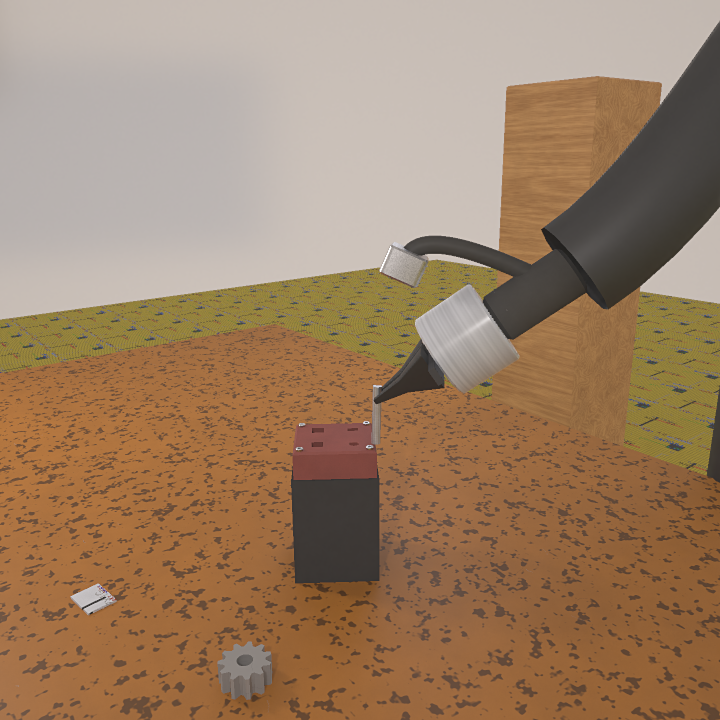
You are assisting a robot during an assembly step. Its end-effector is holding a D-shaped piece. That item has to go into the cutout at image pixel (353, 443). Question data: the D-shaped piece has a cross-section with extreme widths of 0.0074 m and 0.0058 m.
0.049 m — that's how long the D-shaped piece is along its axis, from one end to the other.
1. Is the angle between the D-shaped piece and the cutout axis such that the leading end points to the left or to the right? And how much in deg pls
left, 2°
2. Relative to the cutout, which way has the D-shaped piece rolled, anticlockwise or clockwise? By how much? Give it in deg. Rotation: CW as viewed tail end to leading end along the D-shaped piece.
Can't tell exactly from this view: probably between 38° clockwise and 15° anticlockwise. I'd look again from closer, or from another side.
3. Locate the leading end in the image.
(375, 443)
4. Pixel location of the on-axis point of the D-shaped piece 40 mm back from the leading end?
(377, 396)
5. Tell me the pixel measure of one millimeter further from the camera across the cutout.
0.5
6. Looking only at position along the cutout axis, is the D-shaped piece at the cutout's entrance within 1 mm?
yes
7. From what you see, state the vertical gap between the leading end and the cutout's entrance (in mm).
0 mm
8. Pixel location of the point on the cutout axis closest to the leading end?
(353, 443)
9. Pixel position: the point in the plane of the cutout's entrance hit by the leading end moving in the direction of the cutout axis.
(375, 443)
